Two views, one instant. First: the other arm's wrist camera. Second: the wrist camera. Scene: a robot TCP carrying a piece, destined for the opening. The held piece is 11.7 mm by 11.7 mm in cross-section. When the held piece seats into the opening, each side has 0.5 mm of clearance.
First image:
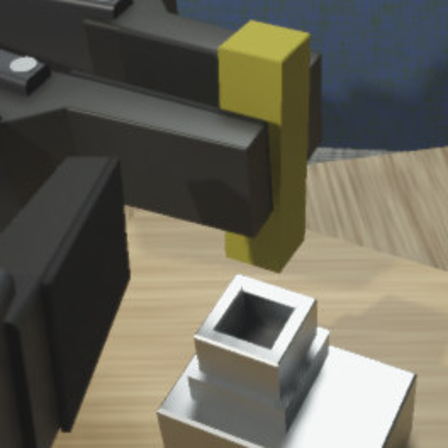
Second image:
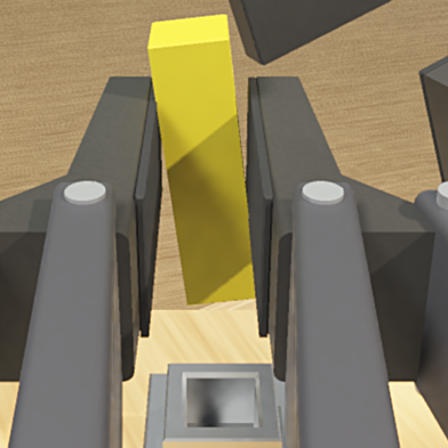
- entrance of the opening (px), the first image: x=256, y=316
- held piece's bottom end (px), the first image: x=265, y=249
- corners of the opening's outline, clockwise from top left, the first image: x=243, y=288, x=295, y=305, x=269, y=347, x=216, y=328
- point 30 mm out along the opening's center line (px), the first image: x=247, y=215
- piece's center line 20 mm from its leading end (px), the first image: x=265, y=165
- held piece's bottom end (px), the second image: x=221, y=282
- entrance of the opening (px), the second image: x=221, y=398
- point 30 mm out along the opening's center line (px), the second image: x=222, y=254
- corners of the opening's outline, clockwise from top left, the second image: x=186, y=374, x=255, y=374, x=259, y=424, x=184, y=424
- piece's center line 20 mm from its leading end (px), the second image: x=208, y=179
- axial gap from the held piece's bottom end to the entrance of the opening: 22.1 mm
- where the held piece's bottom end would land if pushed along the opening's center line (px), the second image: x=220, y=385
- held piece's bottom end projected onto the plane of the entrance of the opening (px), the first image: x=271, y=321
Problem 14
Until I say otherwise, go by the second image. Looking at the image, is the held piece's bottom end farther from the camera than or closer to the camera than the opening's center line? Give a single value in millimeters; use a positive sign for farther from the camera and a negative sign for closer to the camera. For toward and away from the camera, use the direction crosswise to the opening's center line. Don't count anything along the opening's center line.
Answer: 3.6
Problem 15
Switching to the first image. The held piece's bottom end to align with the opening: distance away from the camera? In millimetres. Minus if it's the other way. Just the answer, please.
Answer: 1.8
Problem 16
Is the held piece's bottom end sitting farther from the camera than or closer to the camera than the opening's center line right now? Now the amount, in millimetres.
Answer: 1.8 mm closer
